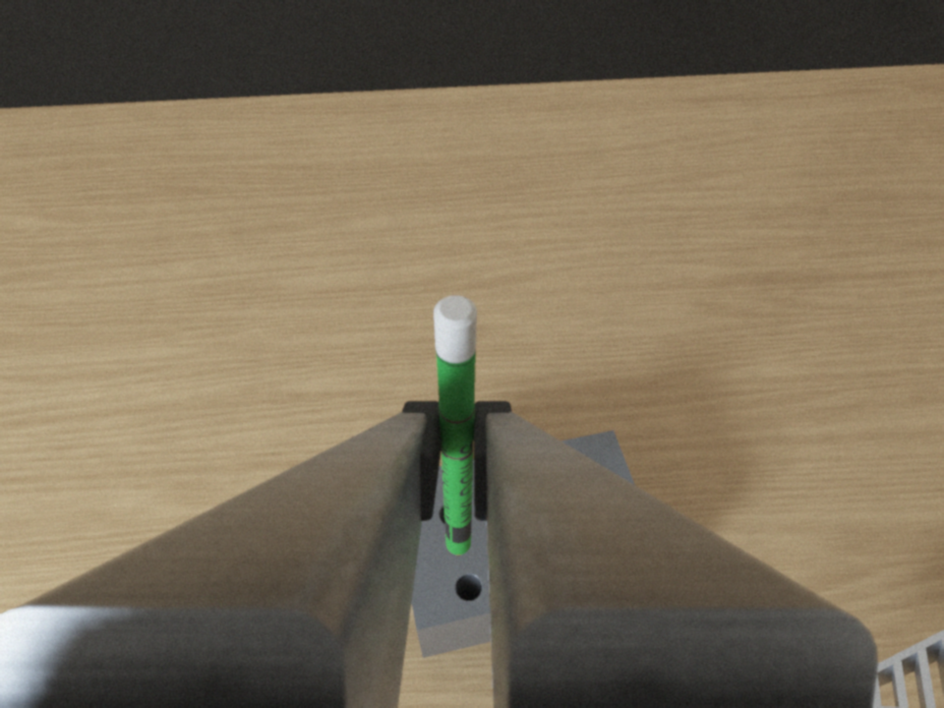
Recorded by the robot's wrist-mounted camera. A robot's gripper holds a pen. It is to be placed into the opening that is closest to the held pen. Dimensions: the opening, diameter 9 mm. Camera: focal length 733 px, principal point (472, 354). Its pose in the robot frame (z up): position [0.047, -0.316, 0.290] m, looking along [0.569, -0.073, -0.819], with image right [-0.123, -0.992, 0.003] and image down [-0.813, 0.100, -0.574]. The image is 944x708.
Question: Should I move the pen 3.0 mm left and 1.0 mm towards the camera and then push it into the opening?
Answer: Not yet. That move goes the wrong way. Shift the pen 3.0 mm right and 1.0 mm towards the camera. Then push it straight in.

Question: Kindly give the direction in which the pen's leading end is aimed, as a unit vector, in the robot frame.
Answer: [0.00, 0.01, -1.00]

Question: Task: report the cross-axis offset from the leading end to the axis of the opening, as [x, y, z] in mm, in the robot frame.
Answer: [-1.3, -2.9, 0.0]

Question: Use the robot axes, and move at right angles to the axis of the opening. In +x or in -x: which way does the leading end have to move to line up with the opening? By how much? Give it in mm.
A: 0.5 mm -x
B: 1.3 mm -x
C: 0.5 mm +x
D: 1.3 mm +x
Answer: B

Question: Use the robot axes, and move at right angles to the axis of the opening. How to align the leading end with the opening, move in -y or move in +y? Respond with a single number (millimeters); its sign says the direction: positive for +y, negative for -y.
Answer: -2.9

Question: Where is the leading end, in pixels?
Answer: (458, 555)

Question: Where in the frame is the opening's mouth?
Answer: (468, 587)

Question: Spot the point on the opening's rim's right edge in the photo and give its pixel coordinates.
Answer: (481, 587)

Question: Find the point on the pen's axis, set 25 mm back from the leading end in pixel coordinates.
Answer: (458, 524)

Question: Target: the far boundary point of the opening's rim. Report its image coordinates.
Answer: (468, 574)

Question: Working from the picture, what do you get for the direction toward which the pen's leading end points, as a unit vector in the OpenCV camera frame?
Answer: [-0.01, 0.57, 0.82]

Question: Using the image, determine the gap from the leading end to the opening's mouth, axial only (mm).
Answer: 28.8

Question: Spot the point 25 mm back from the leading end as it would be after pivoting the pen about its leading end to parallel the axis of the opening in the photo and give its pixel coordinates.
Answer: (457, 524)

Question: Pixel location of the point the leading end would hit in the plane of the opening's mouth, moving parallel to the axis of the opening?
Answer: (459, 584)
